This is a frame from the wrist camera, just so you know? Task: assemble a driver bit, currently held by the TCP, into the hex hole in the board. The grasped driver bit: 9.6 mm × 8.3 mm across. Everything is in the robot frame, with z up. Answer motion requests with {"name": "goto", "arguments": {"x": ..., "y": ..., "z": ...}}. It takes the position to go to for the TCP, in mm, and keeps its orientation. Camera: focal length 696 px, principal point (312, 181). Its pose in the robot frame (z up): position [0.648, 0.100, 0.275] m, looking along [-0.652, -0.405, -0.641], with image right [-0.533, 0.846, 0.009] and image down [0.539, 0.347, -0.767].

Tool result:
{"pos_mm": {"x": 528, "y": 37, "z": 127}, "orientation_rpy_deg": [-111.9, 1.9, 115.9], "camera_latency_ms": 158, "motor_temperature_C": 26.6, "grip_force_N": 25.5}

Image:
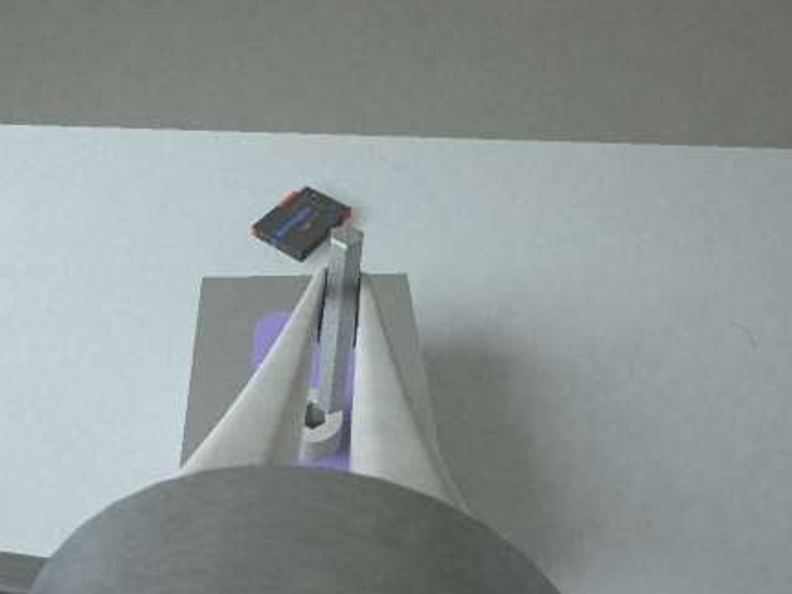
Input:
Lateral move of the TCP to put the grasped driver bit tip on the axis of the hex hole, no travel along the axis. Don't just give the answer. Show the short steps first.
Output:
Now at {"x": 528, "y": 37, "z": 127}
Move by {"x": 2, "y": -5, "z": 0}
x: 528 + 2 = 530
y: 37 - 5 = 32
z: 127 + 0 = 127
Final answer: {"name": "goto", "arguments": {"x": 530, "y": 32, "z": 127}}

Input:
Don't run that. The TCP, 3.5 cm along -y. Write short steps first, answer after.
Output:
Now at {"x": 528, "y": 37, "z": 127}
Move by {"x": 0, "y": -35, "z": 0}
x: 528 + 0 = 528
y: 37 - 35 = 2
z: 127 + 0 = 127
Final answer: {"name": "goto", "arguments": {"x": 528, "y": 2, "z": 127}}
